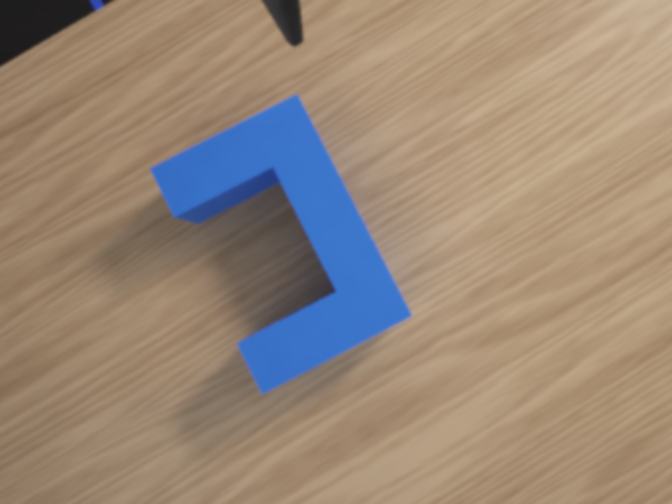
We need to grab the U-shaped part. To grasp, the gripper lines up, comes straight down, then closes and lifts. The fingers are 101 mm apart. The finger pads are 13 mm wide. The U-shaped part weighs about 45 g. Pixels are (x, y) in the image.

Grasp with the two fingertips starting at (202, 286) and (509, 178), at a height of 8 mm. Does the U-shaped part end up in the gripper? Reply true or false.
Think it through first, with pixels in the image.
Way in: clear.
The fingers overlap it by 15 mm from their tips.
Width at the pads: 17 mm
Once gripped, the pads press on it head-on.
Weight: about 45 g
Center of mass: (299, 236), 12 mm horizontally from the middle of where it's gripped
The pads can hold that.
Answer: true
